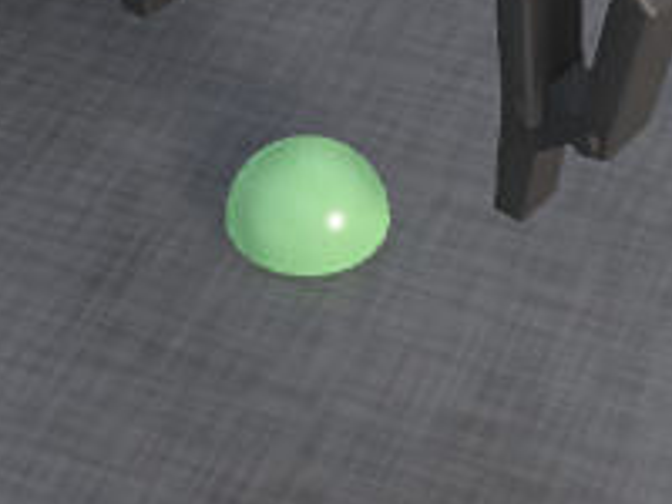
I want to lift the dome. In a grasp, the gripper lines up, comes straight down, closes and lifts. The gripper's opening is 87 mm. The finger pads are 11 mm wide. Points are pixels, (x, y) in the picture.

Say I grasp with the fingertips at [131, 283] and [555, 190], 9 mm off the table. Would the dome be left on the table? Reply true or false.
true
